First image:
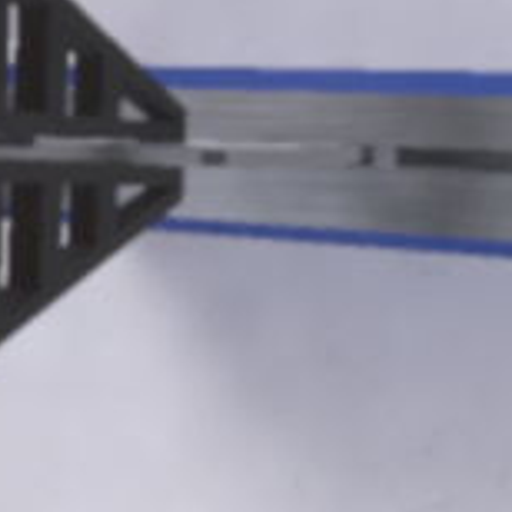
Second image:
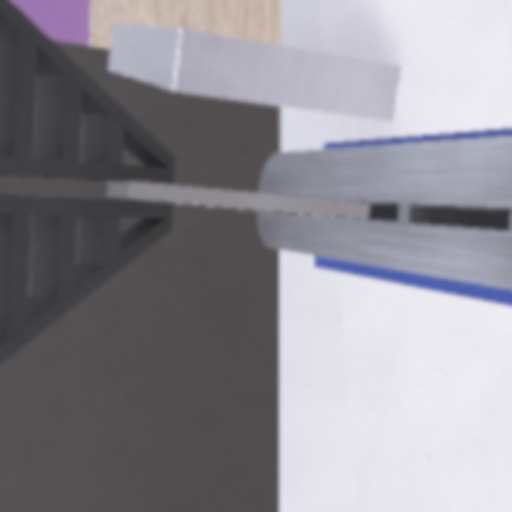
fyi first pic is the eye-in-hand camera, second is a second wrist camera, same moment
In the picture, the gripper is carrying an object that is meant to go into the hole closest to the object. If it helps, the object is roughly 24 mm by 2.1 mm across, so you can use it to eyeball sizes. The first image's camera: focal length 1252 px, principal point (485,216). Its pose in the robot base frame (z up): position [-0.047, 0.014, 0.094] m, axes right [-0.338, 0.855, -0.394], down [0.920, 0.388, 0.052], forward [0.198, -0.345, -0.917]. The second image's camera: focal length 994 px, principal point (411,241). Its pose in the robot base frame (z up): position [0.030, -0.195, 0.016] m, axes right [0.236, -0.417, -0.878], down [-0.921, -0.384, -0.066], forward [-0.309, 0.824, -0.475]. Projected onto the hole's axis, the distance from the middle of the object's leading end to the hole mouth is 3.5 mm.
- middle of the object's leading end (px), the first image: (276,150)
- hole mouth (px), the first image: (291,152)
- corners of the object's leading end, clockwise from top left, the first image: (195,139), (360,146), (360,162), (195,155)
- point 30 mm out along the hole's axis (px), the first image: (144,153)
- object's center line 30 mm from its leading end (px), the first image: (139,153)
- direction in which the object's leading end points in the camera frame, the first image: [0.33, -0.06, 0.94]
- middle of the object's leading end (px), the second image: (340,209)
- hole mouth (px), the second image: (360,210)
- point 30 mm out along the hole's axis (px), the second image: (160,192)
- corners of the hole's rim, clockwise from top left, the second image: (328,199), (399,202), (397,222), (327,216)
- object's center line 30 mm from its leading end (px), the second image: (131,190)
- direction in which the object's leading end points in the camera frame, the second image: [0.91, 0.07, 0.41]
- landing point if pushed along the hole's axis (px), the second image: (361,211)
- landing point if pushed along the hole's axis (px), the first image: (290,150)
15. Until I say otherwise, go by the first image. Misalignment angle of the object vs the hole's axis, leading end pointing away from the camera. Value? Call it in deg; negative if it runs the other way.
+4.0
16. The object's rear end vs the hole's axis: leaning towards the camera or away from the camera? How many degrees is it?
towards, 4.0°
